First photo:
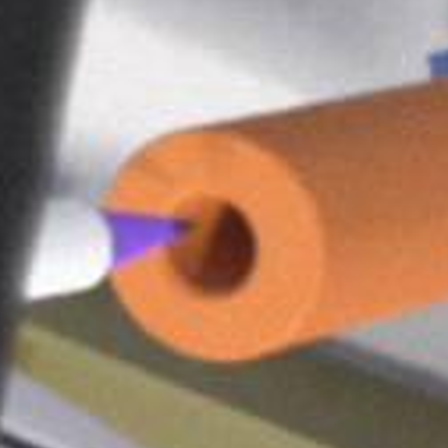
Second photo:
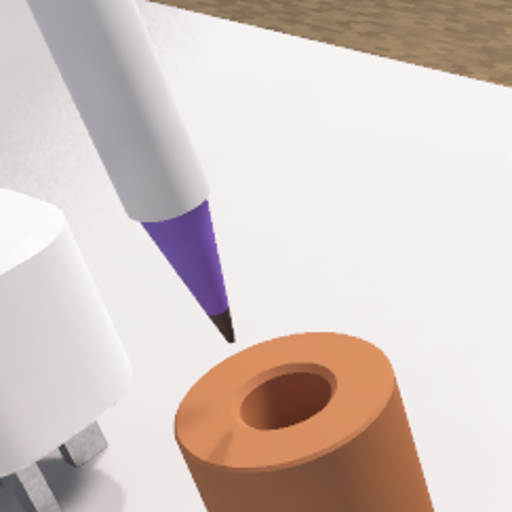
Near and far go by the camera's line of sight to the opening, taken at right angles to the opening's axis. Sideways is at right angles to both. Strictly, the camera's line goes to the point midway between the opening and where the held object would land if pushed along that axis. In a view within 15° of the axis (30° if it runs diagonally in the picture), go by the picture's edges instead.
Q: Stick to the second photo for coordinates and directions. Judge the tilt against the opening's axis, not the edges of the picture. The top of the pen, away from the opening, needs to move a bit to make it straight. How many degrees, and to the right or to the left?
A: 2.4° to the right

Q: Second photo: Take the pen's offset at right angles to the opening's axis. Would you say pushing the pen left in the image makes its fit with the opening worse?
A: Yes

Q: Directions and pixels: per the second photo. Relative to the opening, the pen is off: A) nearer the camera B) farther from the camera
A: B
